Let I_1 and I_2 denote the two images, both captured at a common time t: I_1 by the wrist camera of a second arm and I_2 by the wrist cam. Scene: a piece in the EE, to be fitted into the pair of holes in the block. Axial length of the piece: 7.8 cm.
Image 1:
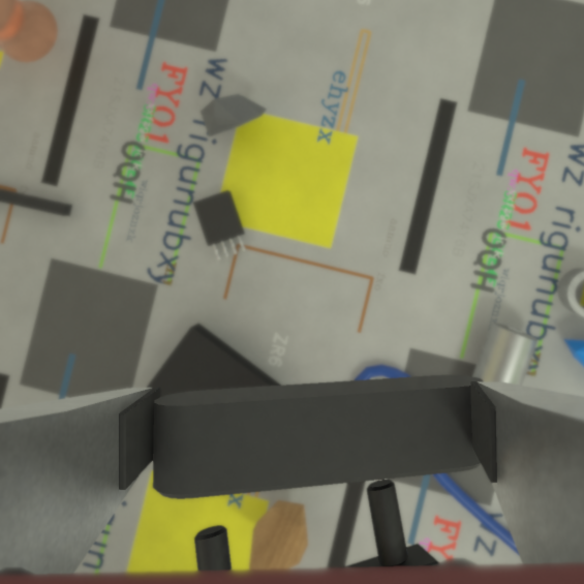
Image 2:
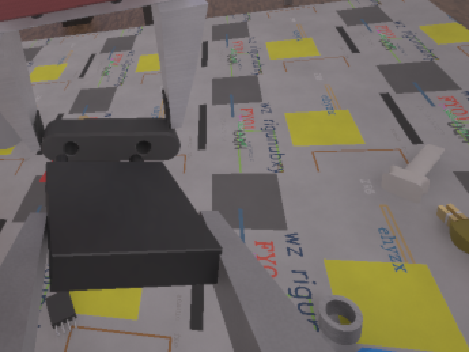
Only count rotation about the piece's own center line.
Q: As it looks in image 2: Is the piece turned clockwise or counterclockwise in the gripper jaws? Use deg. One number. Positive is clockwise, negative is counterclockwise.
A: 4

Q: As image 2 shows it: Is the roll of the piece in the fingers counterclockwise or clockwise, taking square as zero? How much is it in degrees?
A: clockwise, 4°

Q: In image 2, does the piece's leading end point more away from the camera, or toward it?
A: away
